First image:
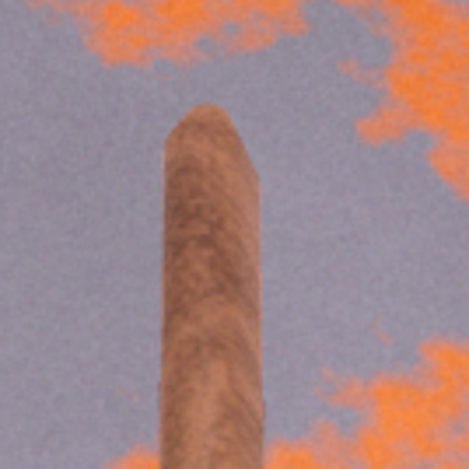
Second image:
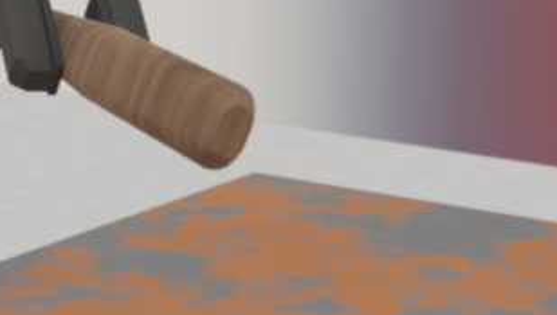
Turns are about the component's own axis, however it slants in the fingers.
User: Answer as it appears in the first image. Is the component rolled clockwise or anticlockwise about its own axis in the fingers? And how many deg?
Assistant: 20 degrees anticlockwise
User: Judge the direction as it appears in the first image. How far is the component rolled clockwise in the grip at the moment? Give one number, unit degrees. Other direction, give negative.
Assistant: -20
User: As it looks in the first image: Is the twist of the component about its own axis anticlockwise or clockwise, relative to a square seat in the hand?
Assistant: Anticlockwise
